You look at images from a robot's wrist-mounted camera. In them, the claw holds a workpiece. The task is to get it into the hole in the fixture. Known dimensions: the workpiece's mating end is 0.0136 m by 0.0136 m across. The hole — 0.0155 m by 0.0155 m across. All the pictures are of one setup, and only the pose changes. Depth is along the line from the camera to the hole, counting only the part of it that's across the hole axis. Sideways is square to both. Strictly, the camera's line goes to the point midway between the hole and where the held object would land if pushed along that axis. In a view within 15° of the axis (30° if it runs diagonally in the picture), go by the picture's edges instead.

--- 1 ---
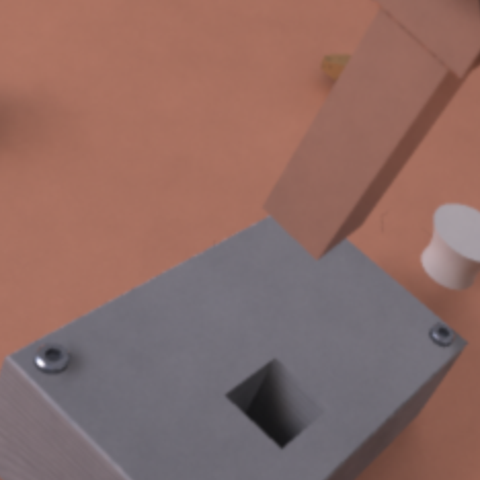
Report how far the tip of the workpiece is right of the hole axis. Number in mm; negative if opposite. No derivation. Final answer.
-10.7
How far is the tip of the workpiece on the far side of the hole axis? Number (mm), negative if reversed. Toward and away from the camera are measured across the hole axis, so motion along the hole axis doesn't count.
4.3
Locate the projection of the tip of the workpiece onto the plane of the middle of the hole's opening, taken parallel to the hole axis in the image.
[238, 362]
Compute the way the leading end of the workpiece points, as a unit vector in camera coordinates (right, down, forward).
[-0.48, 0.64, 0.60]

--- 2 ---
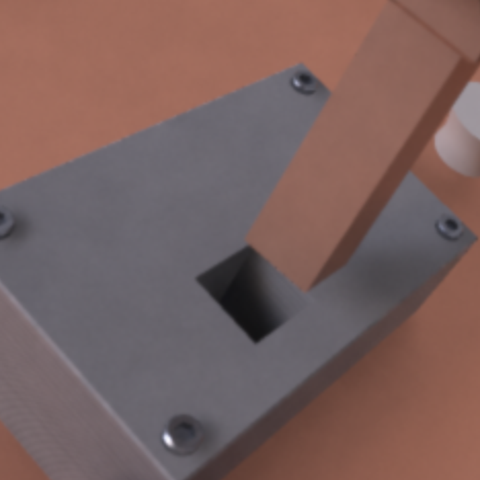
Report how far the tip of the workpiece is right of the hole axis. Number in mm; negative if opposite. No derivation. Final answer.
2.3
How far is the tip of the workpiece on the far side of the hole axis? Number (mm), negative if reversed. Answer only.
2.4
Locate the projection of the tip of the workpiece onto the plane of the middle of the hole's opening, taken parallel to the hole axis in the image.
[273, 287]
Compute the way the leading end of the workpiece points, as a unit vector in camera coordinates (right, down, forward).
[-0.52, 0.75, 0.42]

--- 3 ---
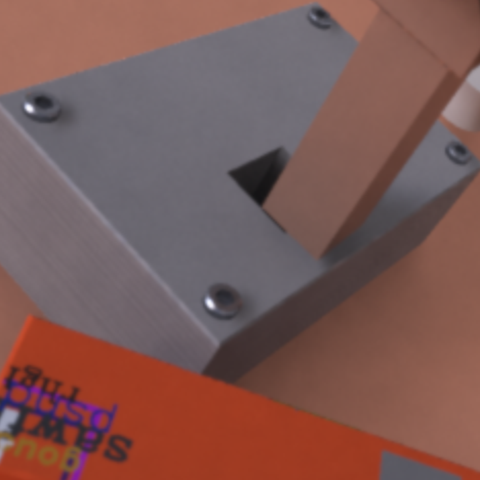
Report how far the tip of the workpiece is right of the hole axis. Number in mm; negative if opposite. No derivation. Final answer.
7.3
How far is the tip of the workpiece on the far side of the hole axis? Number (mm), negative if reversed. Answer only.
-4.4
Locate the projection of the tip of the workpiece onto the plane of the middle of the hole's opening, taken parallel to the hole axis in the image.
[308, 223]
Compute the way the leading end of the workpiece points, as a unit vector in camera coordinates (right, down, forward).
[-0.48, 0.64, 0.60]

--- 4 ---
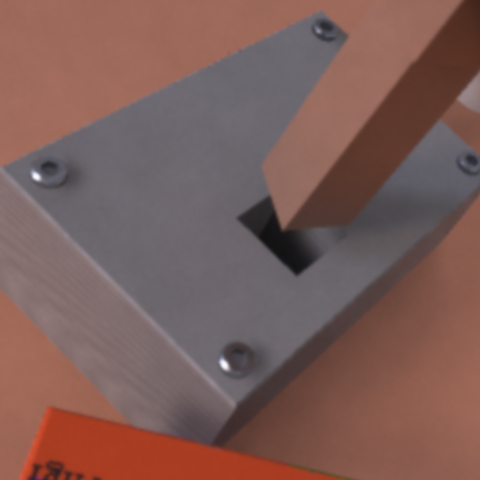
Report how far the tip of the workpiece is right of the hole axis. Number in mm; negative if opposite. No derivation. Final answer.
-1.2
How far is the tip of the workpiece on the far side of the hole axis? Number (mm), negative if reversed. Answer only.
1.7
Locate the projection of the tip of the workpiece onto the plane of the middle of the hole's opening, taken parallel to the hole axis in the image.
[292, 217]
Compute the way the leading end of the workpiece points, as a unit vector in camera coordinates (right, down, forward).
[-0.51, 0.56, 0.65]

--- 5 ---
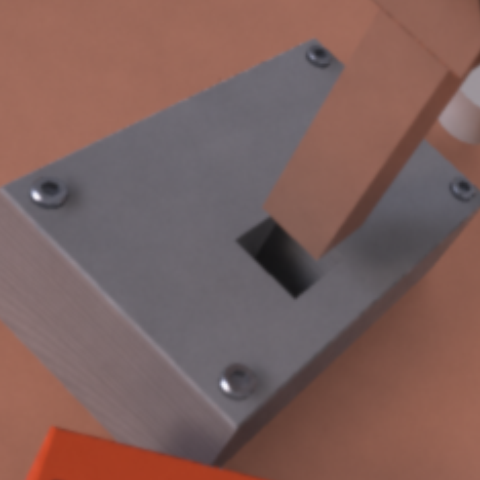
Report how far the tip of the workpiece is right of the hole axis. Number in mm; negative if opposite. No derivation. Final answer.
0.0
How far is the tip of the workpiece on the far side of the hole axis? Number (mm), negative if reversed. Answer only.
0.0
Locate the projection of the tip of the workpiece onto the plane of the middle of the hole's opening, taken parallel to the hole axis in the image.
[291, 249]
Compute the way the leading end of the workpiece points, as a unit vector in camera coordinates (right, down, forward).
[-0.48, 0.64, 0.60]

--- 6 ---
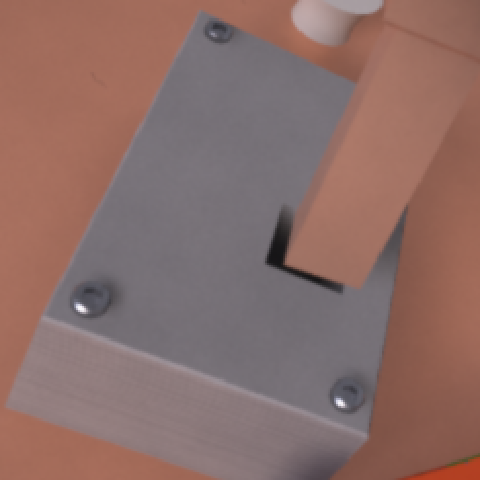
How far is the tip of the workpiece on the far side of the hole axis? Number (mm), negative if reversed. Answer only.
-9.3
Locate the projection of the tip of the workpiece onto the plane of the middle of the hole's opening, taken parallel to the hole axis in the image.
[301, 287]
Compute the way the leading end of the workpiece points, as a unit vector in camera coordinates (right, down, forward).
[-0.42, 0.75, 0.51]

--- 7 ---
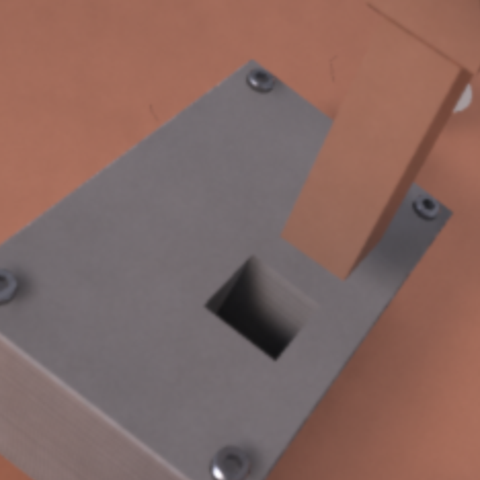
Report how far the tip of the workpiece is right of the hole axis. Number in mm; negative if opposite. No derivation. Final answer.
3.3
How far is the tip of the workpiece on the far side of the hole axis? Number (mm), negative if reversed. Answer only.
11.0
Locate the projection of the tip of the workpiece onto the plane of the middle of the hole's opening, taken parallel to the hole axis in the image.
[305, 276]
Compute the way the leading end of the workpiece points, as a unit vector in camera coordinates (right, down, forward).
[-0.41, 0.71, 0.57]

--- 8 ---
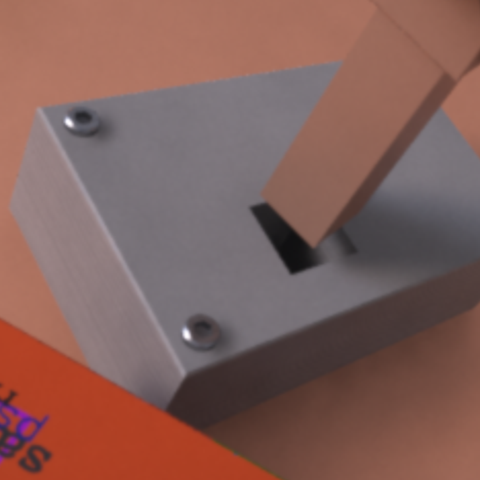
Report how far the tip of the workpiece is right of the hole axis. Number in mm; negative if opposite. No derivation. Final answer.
-1.5
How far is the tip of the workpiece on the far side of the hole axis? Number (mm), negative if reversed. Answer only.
1.6
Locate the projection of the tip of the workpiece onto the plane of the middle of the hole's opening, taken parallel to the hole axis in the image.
[300, 220]
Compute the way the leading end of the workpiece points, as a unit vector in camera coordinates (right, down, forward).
[-0.49, 0.60, 0.64]
